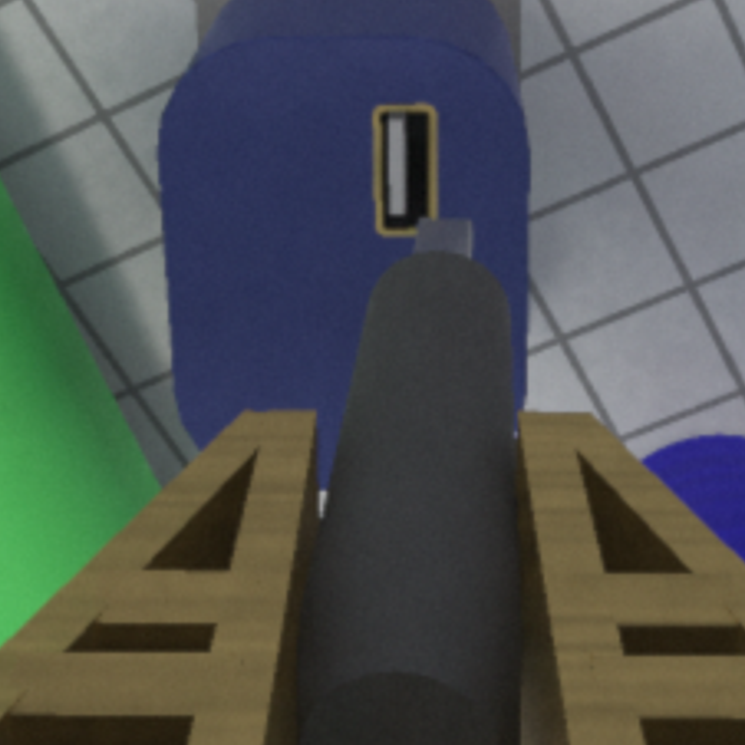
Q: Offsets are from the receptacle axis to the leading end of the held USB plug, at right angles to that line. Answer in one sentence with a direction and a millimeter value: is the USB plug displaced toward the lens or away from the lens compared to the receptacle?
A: It is displaced 3 mm away from the lens.
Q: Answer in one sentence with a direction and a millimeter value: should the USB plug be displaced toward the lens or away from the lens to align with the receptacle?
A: It should be displaced 3 mm toward the lens.
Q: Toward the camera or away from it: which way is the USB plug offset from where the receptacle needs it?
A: Away
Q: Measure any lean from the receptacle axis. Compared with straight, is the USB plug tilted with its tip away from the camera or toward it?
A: It's tilted with its tip away from the camera.
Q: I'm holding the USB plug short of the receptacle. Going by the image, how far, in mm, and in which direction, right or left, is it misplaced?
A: 4 mm, right
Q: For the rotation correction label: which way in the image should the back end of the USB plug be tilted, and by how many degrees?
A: Right, 3°
